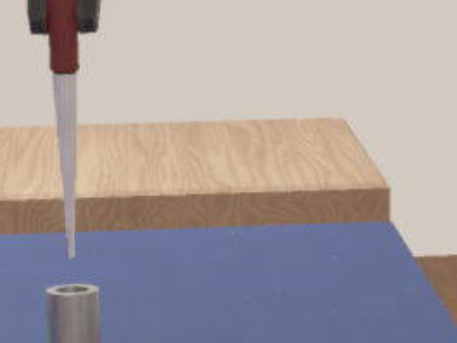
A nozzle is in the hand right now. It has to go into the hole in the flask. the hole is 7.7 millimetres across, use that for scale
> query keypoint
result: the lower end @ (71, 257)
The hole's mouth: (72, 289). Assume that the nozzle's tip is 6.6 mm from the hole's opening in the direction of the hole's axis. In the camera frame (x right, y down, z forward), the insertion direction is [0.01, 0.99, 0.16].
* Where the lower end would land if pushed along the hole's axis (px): (72, 284)
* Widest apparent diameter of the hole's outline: 33 px
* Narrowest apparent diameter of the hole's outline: 7 px
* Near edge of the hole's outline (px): (72, 293)
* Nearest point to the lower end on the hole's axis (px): (71, 261)
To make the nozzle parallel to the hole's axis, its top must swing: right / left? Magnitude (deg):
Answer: 0 degrees
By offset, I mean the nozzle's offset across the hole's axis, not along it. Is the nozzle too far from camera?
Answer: Yes
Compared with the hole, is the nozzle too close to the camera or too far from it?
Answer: Too far
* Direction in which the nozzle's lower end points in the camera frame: [0.01, 0.99, 0.16]
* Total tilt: 0 degrees
